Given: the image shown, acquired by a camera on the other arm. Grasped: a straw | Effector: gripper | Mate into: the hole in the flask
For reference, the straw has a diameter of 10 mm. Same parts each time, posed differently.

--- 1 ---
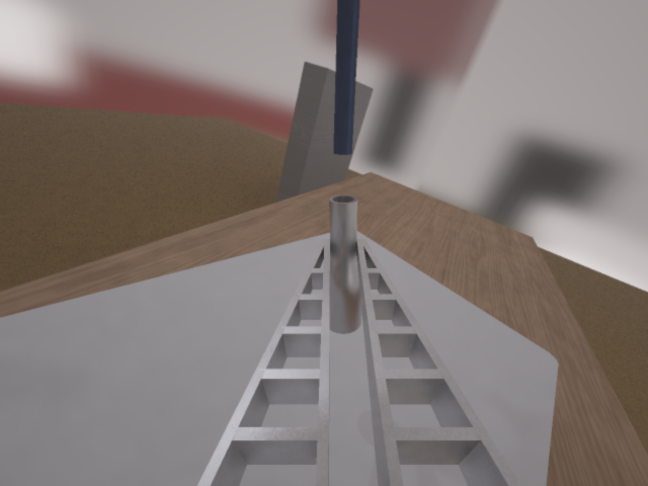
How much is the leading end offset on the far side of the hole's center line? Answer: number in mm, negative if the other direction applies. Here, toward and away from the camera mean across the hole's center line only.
1.5
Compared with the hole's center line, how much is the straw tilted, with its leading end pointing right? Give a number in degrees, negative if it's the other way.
-2
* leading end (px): [342, 153]
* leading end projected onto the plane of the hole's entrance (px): [342, 198]

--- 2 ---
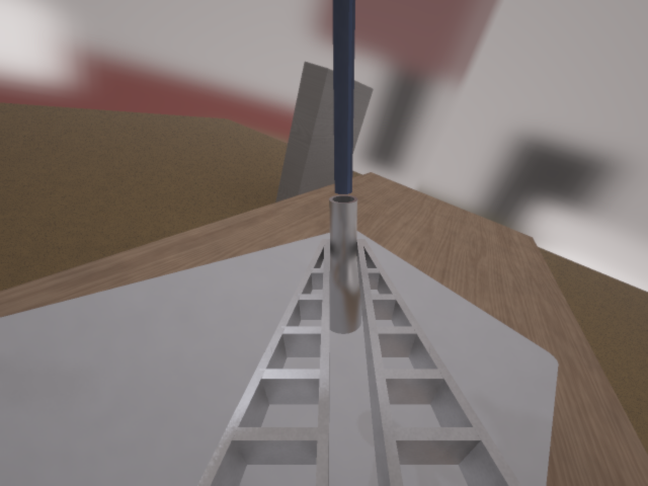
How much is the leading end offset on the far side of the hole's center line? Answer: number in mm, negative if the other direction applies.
0.0
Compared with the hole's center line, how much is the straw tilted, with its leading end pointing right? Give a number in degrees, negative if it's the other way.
0
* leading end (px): [343, 191]
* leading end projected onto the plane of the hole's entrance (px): [343, 199]

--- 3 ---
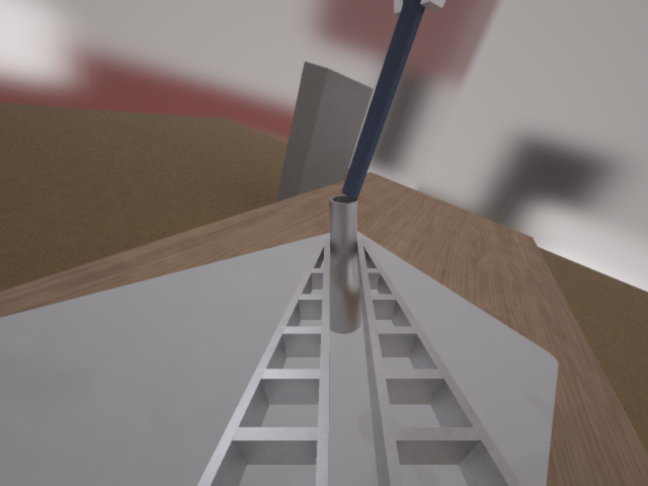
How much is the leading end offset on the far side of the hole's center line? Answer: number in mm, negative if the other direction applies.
2.1
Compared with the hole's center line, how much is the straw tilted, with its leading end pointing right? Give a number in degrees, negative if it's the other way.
-18
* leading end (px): [349, 194]
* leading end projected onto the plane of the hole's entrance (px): [349, 198]

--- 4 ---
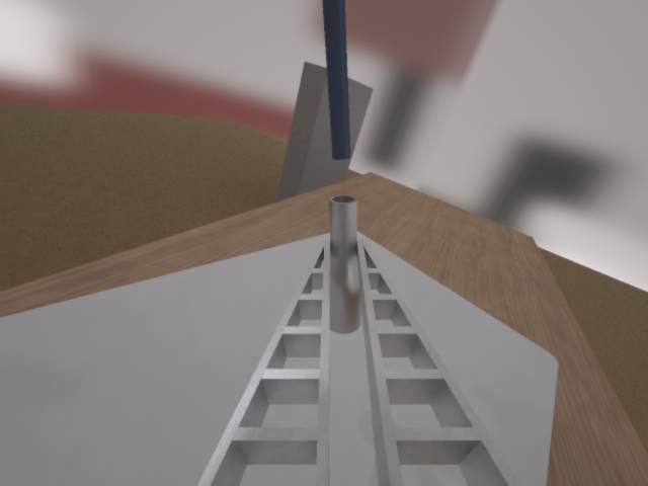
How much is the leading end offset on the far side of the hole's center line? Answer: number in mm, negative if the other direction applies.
2.8
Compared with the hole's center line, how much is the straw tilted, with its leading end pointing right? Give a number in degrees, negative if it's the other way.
3
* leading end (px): [341, 158]
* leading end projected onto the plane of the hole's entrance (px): [341, 197]

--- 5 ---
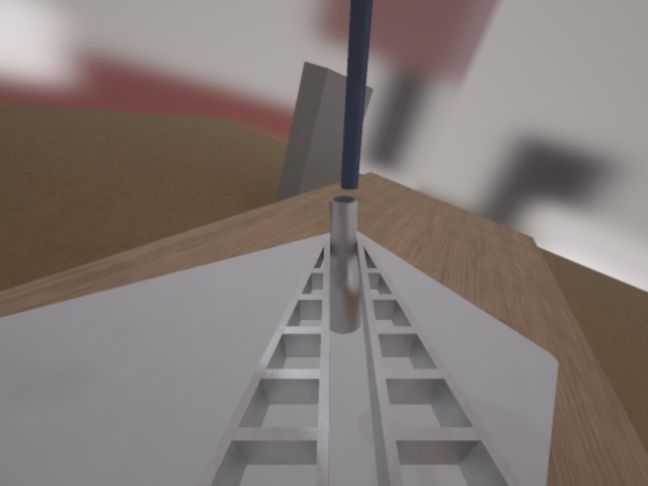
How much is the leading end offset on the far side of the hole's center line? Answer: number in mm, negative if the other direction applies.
6.2
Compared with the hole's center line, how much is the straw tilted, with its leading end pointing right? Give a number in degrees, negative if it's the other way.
-3
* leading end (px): [349, 187]
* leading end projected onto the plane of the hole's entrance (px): [349, 195]

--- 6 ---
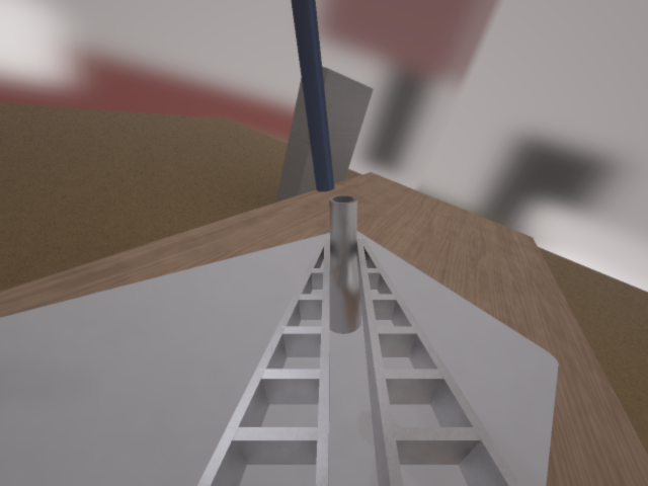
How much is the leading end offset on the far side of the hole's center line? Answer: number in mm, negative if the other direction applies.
-3.7
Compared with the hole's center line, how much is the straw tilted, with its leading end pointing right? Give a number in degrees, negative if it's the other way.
5
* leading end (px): [325, 188]
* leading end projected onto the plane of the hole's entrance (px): [325, 201]
